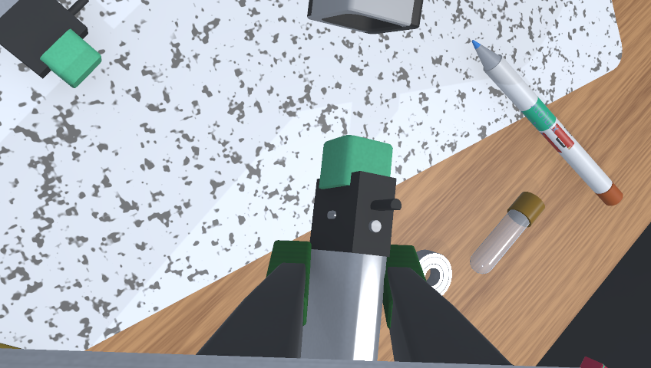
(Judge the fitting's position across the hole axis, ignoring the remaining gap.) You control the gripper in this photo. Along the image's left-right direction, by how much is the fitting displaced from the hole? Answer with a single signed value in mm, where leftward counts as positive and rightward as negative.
-3.2 mm
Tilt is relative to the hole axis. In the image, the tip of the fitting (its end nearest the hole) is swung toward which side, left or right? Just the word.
left
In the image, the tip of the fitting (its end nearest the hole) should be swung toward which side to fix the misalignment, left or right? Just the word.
right
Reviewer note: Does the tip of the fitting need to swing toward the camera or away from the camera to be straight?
The tip needs to swing 16° toward the camera.
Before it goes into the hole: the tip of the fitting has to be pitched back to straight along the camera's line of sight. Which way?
Toward the lens
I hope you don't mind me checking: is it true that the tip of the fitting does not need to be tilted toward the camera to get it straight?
No
